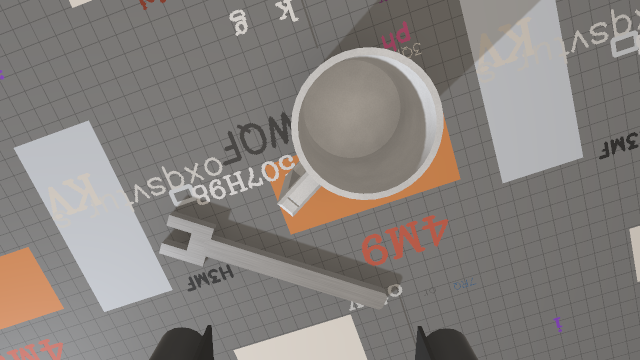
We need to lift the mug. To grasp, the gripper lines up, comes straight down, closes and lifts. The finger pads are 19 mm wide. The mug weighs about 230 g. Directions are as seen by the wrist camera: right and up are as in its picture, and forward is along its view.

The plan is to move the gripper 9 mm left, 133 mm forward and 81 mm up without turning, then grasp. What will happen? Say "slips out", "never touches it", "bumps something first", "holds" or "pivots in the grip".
holds

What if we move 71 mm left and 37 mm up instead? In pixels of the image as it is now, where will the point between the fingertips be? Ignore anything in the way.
[45, 214]

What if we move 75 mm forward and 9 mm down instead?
[316, 303]
